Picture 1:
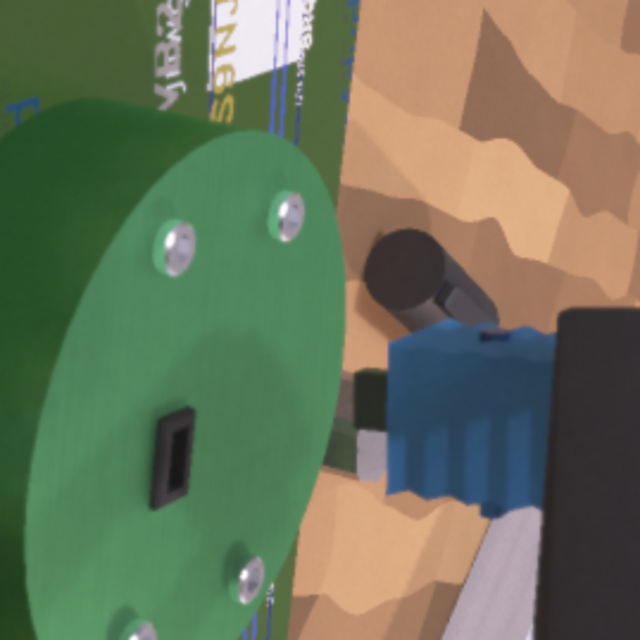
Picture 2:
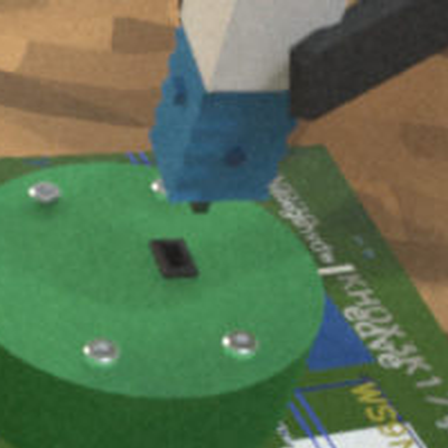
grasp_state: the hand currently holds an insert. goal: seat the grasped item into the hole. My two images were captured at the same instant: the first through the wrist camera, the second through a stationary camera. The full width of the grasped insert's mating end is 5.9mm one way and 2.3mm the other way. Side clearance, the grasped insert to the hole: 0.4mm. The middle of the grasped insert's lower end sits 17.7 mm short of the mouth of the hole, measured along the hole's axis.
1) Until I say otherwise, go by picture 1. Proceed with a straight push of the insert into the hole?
No. Tilt the insert's rear end 7.1 degrees toward the bottom of the picture and 2.5 degrees further from the camera, pivoting on its tip. Shift the insert 11 mm toward the bottom of the picture. Then push it straight in.
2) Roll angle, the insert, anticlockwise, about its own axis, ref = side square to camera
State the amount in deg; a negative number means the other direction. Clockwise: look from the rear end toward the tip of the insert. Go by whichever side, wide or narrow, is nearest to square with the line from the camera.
13.9
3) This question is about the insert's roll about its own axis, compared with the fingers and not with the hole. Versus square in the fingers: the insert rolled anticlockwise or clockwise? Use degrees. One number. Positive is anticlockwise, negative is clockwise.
-25.5
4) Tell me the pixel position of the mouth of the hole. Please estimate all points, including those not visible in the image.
[178, 459]
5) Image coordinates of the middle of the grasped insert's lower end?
[358, 397]
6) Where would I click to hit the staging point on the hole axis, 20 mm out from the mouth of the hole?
[351, 507]
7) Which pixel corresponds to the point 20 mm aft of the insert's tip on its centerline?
[543, 418]
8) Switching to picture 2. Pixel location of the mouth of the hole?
[174, 254]
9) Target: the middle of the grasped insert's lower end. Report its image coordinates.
[195, 200]
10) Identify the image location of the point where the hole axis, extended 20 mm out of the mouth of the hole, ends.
[201, 149]
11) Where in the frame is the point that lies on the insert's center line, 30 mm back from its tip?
[253, 24]
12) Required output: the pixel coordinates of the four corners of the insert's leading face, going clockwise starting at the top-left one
[183, 187], [198, 187], [207, 214], [192, 214]
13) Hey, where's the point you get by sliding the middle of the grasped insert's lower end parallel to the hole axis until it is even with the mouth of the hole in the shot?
[171, 293]
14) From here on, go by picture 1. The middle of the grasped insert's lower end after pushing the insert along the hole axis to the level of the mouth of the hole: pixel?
[205, 358]
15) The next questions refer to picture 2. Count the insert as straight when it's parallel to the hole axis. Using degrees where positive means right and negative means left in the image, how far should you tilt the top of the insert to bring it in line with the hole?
-2.9°
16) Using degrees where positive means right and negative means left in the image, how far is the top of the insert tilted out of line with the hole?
2.9°
